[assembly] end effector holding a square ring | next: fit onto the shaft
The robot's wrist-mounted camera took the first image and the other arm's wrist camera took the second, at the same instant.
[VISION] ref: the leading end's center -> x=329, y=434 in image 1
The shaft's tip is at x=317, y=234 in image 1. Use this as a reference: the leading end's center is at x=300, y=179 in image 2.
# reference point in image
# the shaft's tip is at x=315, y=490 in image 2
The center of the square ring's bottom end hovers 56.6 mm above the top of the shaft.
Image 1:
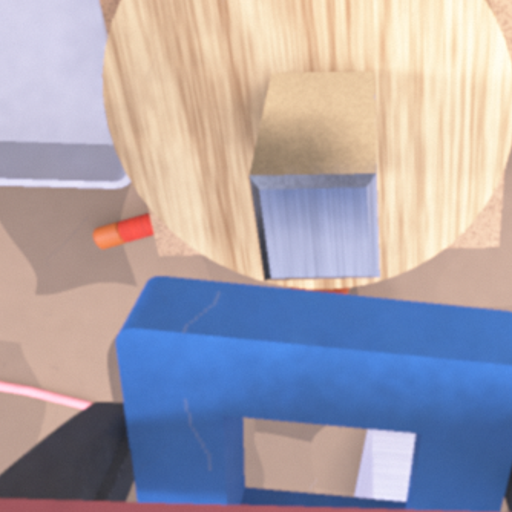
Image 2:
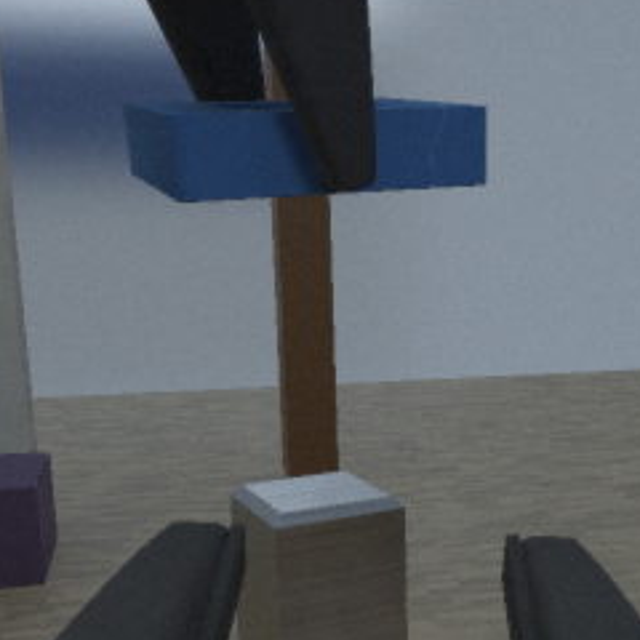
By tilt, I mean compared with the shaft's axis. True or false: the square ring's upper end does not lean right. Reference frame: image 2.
true
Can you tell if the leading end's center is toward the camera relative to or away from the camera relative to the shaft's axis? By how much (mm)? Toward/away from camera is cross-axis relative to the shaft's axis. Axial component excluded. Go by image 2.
4 mm away
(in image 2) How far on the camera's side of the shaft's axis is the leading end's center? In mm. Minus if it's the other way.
-4
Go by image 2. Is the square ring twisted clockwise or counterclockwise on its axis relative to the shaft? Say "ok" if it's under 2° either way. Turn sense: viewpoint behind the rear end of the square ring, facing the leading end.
clockwise
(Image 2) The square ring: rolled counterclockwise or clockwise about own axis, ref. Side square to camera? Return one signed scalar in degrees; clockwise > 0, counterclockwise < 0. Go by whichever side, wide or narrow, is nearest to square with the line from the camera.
-15.0
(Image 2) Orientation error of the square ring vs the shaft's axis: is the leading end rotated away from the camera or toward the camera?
away
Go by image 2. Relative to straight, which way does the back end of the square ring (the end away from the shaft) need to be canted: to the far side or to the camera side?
Far side
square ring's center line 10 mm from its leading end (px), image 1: x=321, y=481
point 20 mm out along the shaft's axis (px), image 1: x=312, y=291
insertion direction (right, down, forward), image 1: [-0.06, -0.64, 0.77]
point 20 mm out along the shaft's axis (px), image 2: x=311, y=385
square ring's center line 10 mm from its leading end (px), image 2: x=296, y=120
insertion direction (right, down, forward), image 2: [0.00, 0.97, 0.24]
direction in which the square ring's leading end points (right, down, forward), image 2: [0.01, 0.94, 0.33]
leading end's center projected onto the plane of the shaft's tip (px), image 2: x=312, y=484
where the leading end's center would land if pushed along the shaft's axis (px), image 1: x=337, y=237
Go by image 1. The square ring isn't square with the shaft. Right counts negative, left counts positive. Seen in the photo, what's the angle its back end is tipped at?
4.7°
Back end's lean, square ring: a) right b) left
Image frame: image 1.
b
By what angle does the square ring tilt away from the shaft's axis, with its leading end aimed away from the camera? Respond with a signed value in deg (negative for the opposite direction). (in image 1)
2.9
